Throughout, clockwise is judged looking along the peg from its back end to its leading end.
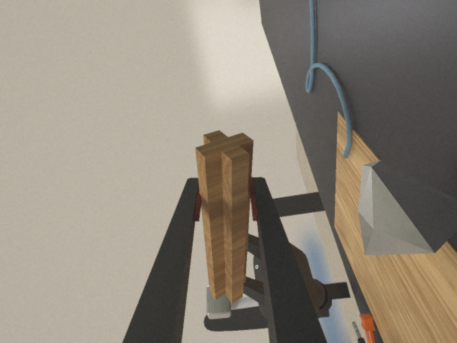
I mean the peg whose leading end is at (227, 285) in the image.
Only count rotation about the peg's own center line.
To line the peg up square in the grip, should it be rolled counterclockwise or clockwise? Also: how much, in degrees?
32° clockwise
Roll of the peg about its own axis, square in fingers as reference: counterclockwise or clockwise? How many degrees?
32° counterclockwise
